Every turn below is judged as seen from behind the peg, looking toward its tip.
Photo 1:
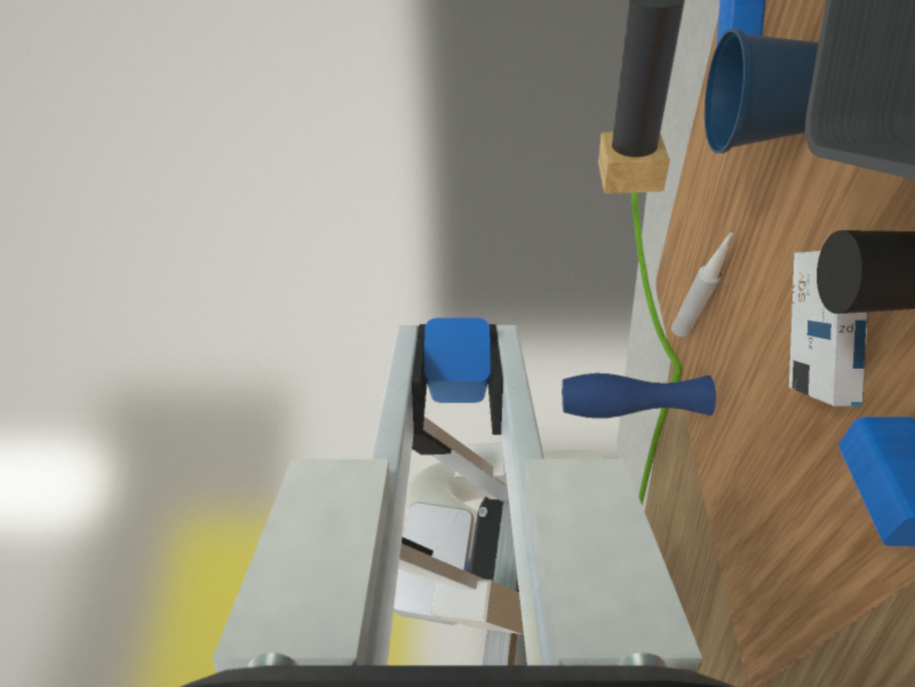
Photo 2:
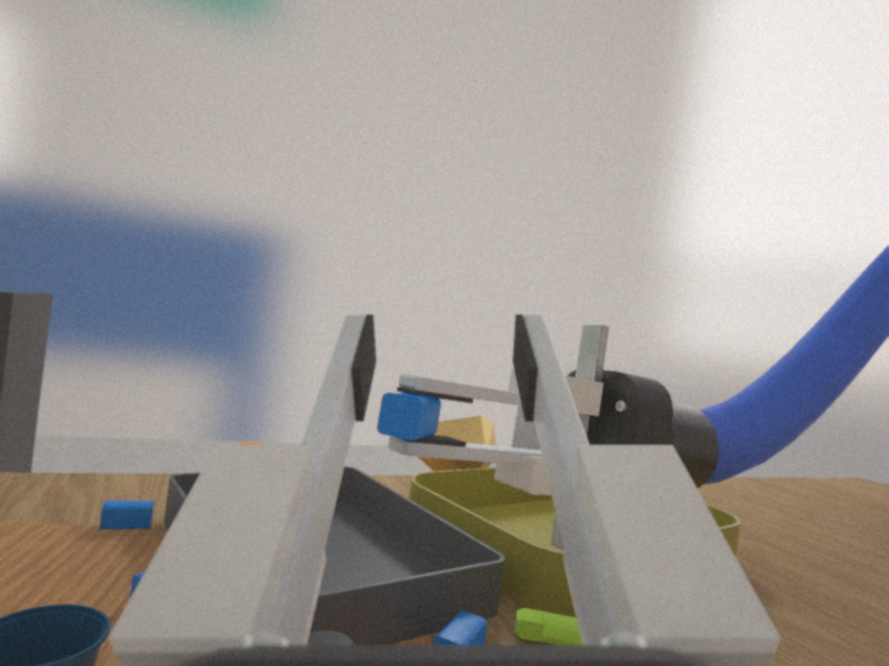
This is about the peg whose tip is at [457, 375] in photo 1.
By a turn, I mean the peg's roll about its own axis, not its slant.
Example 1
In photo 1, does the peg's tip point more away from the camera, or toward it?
away
